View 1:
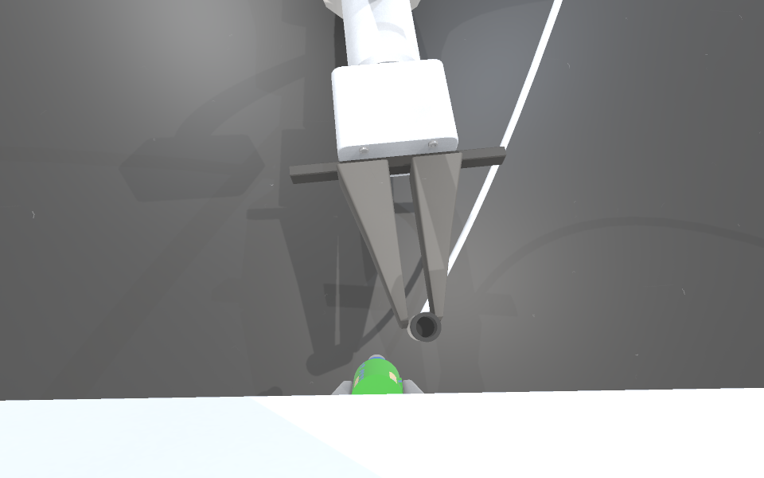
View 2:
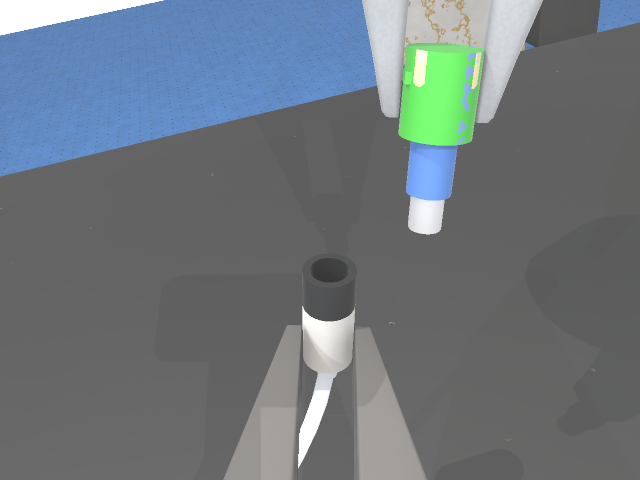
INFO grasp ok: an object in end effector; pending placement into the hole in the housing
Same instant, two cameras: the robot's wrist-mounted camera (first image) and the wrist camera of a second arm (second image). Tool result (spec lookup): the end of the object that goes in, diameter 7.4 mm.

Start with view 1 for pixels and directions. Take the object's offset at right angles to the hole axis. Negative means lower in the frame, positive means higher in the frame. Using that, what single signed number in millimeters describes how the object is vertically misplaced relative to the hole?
-13.9 mm

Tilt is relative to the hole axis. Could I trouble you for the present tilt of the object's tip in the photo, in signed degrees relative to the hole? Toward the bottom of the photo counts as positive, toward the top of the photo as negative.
-11°
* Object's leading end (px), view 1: (376, 363)
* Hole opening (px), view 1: (426, 326)
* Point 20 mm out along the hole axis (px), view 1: (433, 326)
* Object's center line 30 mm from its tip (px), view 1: (377, 390)
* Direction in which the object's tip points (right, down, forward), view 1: [-0.01, 0.01, 1.00]
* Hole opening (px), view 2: (329, 269)
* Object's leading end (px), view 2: (424, 227)
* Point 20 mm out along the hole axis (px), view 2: (331, 189)
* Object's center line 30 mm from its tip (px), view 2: (439, 93)
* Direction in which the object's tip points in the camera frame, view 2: [-0.04, 0.91, 0.41]
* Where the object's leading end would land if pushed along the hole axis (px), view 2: (422, 239)
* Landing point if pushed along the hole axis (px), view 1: (376, 363)
